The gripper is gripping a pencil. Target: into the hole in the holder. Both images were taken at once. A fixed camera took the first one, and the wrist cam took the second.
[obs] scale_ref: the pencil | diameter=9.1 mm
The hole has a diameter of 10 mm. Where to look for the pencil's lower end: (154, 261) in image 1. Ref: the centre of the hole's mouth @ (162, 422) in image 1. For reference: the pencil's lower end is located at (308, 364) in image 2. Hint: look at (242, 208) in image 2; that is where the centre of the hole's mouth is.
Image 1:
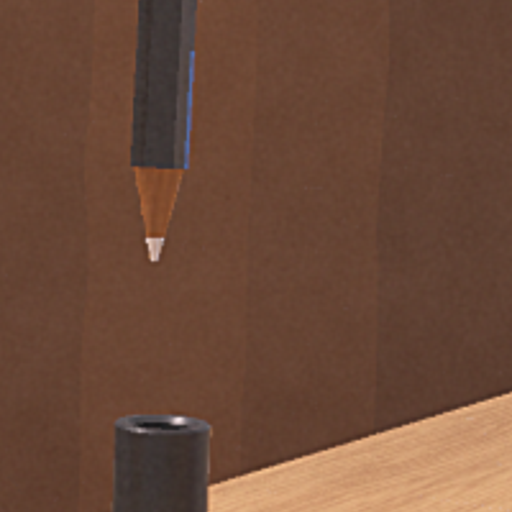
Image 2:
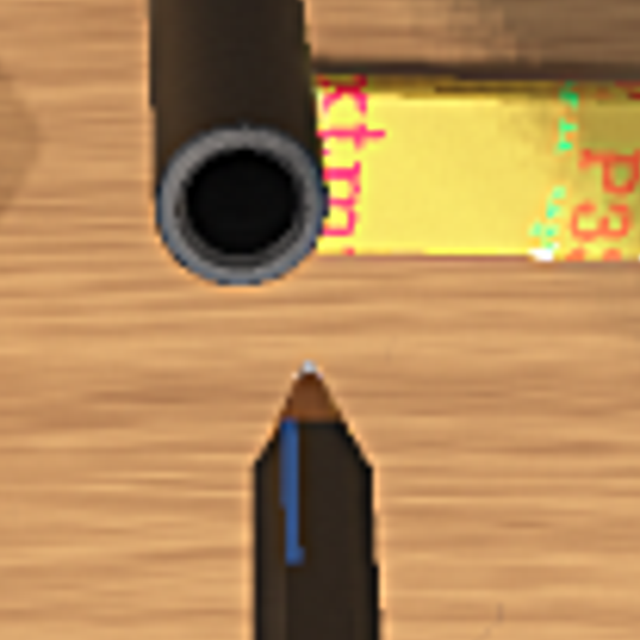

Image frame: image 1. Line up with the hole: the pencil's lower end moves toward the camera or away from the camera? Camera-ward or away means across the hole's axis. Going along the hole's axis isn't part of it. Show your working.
Image 1: leading end at (154, 261), hole at (162, 422)
Image 2: leading end at (308, 364), hole at (242, 208)
Let g be the gap along the axis, d the offset away from image 1's camera, and s the offset to the right in image 1
s ≈ -2.2 mm
In image 1 it looks 25.3 mm out along the axis: 0.98 g + 0.18 d = 25.3
In image 2 it looks 4.3 mm across the axis (right is positive): -0.9 d - 0.44 s = 4.3
Solving: g = 26.5 mm, d = -3.7 mm
=> away

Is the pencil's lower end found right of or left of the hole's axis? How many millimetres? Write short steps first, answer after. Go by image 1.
Leading end at (154, 261), hole at (162, 422)
Gap along the axis ≈ 26.4 mm
Pushed straight in, it lands at (148, 426)
Its miss has a component of 13.5 px left
Scale that way ≈ 6.27 px/mm
Offset = 13.5 / 6.27 = 2.2 mm
=> left, 2.2 mm

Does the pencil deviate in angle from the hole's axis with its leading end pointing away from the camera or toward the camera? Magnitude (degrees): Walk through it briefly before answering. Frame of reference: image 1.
If it were straight, the pencil would be seen about 84° from end-on
It's seen about 86° from end-on
Its back end leans 86 - 84 = 2° away from the camera, so its leading end points toward the camera
=> toward, 2°

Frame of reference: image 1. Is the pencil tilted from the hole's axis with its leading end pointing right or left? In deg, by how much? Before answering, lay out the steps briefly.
Leading end at (154, 261)
30 mm back along its center line: (164, 71)
If it were straight, that would be at (160, 71)
The difference has a component of 4.0 px right
At about 6.37 px/mm, that's 4.0 / 6.37 = 0.6 mm
Its back end leans asin(0.6 / 30) = 1° that way, so its leading end points left
=> left, 1°

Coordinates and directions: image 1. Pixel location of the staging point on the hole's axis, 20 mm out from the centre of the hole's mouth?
(166, 299)

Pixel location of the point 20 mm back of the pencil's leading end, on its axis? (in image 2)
(312, 503)

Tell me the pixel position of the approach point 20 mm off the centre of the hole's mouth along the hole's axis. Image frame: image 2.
(251, 325)

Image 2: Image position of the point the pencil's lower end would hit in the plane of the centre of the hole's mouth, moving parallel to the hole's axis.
(290, 207)
